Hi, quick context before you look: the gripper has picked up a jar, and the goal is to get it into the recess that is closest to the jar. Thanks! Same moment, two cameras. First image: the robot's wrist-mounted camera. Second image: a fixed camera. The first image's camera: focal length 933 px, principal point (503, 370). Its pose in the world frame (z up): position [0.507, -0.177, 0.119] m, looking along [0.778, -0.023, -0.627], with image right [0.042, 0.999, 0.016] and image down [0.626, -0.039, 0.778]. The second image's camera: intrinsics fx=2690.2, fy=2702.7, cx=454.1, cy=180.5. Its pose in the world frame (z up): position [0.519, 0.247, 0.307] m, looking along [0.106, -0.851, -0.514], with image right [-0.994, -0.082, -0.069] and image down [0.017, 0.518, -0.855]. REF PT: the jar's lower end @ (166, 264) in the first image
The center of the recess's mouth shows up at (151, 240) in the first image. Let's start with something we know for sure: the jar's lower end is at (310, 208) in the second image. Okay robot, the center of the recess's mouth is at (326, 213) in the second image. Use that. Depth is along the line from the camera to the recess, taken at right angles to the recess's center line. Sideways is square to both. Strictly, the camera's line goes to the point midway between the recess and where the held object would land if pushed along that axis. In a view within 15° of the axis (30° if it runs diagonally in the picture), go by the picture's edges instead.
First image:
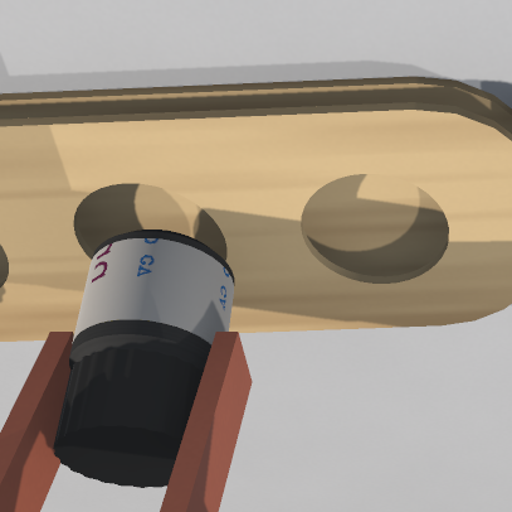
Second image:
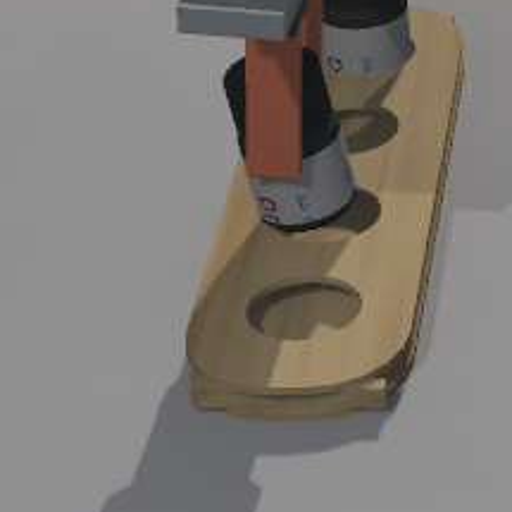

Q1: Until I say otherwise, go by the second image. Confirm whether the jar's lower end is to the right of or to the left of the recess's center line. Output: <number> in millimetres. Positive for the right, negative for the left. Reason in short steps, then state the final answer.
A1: Leading end at (310, 208), recess at (326, 213)
Gap along the axis ≈ 2.3 mm
Pushed straight in, it lands at (311, 218)
Its miss has a component of 15.5 px to the left
Scale that way ≈ 4.7 px/mm
Offset = 15.5 / 4.7 = 3.3 mm
=> -3.3

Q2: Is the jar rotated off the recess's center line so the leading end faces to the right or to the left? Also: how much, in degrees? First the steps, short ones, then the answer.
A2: Leading end at (310, 208)
10 mm back along its center line: (299, 169)
If it were straight, that would be at (306, 168)
The difference has a component of 6.9 px to the left
At about 4.76 px/mm, that's 6.9 / 4.76 = 1.4 mm
Its back end leans asin(1.4 / 10) = 8° that way, so its leading end points to the right
=> 8° right

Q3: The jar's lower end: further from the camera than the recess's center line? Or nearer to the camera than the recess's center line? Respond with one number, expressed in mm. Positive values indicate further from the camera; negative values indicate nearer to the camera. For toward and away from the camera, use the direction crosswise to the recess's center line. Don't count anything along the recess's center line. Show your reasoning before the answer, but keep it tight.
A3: The second image: leading end at (310, 208), recess at (326, 213)
The first image: leading end at (166, 264), recess at (151, 240)
Let g be the gap along the axis, d the offset away from the second image's camera, and s the offset to the right in the second image
s ≈ -3.3 mm
In the second image it looks 1.3 mm out along the axis: 0.85 g + 0.52 d = 1.3
In the first image it looks 3.1 mm across the axis (right is positive): -0.76 d - 0.65 s = 3.1
Solving: g = 2.3 mm, d = -1.3 mm
=> -1.3
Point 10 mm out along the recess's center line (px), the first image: (137, 286)
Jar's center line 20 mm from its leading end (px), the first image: (147, 371)
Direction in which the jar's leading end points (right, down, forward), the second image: [0.21, 0.83, 0.51]
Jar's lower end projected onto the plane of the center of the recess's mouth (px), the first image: (169, 254)
